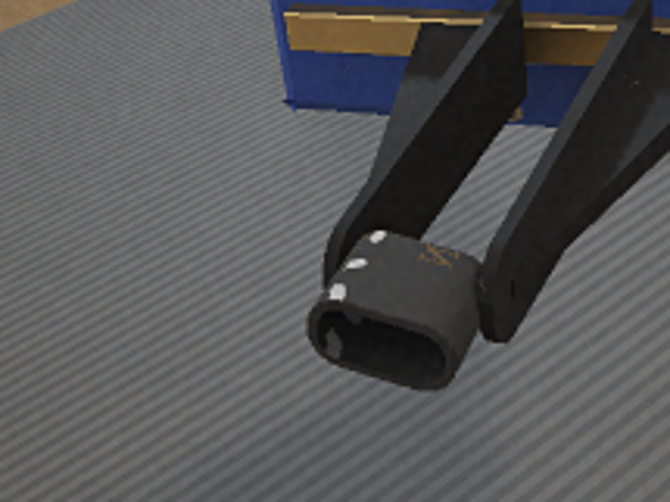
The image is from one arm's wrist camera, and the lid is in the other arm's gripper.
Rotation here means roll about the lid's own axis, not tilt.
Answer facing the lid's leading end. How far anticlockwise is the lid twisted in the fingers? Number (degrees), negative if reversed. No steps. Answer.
-12
